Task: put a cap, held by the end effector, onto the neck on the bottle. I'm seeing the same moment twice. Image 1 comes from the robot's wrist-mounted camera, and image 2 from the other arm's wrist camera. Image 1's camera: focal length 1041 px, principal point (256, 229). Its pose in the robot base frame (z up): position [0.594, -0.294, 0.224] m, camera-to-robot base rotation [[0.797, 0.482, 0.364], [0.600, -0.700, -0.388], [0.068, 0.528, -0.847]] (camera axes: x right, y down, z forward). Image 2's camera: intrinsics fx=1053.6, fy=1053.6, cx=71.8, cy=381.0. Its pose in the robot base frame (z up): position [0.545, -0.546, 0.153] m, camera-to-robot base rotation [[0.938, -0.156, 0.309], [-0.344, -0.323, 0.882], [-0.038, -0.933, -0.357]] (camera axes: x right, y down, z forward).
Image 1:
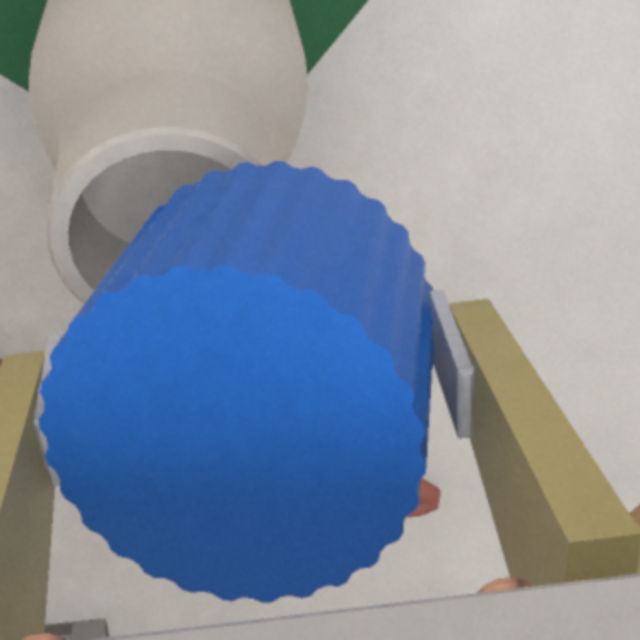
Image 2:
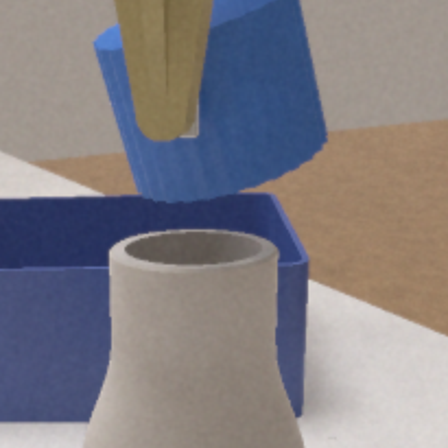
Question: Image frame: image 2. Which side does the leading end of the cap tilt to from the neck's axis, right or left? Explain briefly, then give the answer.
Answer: Leading end at (229, 160)
20 mm back along its center line: (205, 65)
If it were straight, that would be at (231, 59)
The difference has a component of 25.7 px left
At about 5.1 px/mm, that's 25.7 / 5.1 = 5.0 mm
Its back end leans asin(5.0 / 20) = 14° that way, so its leading end points right
Final answer: right
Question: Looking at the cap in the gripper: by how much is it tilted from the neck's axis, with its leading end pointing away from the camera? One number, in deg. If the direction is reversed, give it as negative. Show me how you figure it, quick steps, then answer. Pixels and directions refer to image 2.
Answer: If it were straight, the cap would be seen about 81° from end-on
It's seen about 72° from end-on
Its back end leans 81 - 72 = 9° towards the camera, so its leading end points away from the camera
Final answer: 9
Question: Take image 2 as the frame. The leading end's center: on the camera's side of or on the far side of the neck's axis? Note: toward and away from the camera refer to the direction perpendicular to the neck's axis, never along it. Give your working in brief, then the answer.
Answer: Image 2: leading end at (229, 160), neck at (193, 247)
Image 1: leading end at (276, 309), neck at (169, 238)
Let g be the gap along the axis, d the offset away from image 2's camera, and s the offset to the right in image 2
s ≈ 7.3 mm
In image 2 it looks 17.7 mm out along the axis: 0.97 g + 0.24 d = 17.7
In image 1 it looks 13.8 mm across the axis (right is positive): 0.88 d + 0.48 s = 13.8
Solving: g = 15.4 mm, d = 11.7 mm
Final answer: far side
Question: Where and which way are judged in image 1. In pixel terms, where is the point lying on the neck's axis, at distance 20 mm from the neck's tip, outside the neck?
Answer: (168, 326)
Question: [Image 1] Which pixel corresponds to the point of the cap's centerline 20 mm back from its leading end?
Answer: (246, 390)
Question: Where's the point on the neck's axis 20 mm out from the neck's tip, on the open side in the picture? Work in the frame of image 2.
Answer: (193, 147)
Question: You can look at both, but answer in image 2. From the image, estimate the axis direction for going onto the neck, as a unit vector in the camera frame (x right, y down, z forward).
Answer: [0.04, 0.93, 0.36]
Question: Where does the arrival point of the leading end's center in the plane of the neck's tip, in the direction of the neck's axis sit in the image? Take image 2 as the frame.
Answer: (228, 234)
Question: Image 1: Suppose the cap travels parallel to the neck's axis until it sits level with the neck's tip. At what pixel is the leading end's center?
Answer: (267, 244)
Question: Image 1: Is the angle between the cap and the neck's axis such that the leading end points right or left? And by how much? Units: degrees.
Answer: 14° right
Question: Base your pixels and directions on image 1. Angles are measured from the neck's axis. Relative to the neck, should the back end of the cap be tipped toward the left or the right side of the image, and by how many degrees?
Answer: Toward the right side, 14 degrees
